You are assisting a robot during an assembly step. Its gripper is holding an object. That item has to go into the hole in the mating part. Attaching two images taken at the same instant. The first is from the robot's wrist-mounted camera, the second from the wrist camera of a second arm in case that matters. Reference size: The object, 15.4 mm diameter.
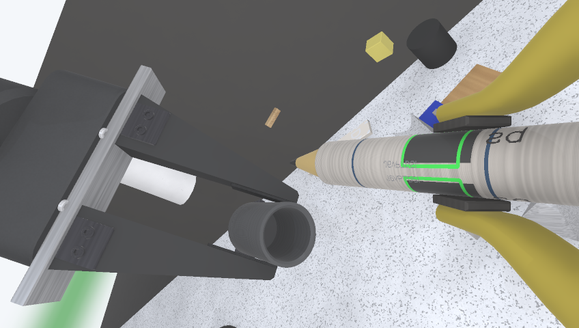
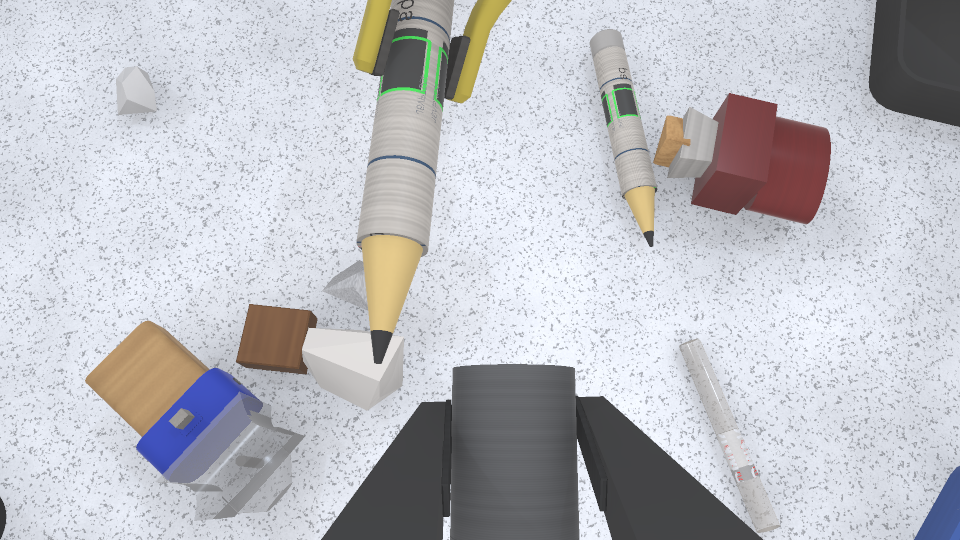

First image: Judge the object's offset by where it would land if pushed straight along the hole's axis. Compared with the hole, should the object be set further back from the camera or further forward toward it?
Further forward
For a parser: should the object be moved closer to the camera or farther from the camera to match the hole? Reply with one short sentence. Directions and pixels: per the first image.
It should be moved closer to the camera.
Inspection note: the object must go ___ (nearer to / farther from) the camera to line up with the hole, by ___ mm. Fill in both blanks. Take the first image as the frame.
Nearer to, 1.8 mm
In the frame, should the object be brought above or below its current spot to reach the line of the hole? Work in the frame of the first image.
Below
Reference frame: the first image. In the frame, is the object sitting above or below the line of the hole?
Above
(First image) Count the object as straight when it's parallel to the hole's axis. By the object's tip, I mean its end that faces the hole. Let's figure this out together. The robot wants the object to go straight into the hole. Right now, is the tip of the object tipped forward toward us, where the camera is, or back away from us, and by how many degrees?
Forward toward us, 5 degrees.
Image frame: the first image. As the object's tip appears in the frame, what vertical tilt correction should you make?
Tip tilted down
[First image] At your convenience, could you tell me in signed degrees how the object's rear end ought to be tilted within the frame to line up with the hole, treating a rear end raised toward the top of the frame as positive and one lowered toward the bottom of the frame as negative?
+6°
